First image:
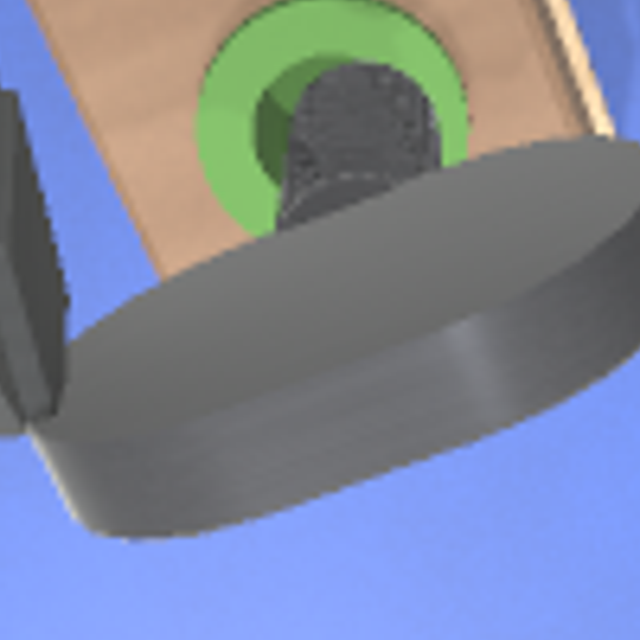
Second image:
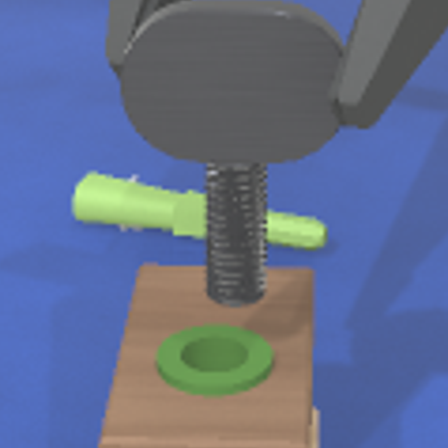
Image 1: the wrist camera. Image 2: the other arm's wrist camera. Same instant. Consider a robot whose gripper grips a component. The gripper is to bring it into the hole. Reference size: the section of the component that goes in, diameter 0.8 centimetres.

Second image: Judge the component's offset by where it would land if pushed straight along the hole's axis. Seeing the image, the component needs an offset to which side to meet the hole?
The left
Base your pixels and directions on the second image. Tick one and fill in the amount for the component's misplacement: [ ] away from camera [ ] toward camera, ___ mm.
Away from camera, 2 mm
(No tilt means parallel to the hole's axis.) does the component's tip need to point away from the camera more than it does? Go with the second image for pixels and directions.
yes
